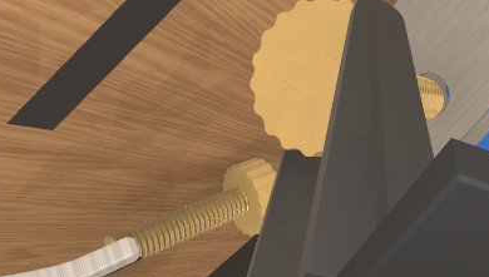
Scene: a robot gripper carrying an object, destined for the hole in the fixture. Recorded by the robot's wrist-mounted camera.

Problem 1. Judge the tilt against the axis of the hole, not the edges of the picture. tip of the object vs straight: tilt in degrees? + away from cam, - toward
+14°
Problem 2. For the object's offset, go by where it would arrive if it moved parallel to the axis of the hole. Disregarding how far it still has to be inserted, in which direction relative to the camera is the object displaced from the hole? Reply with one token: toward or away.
away
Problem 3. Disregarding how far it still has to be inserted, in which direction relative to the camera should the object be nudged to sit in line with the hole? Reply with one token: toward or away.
toward
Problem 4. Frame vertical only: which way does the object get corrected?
Toward the top
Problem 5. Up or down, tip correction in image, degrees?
Up 7°
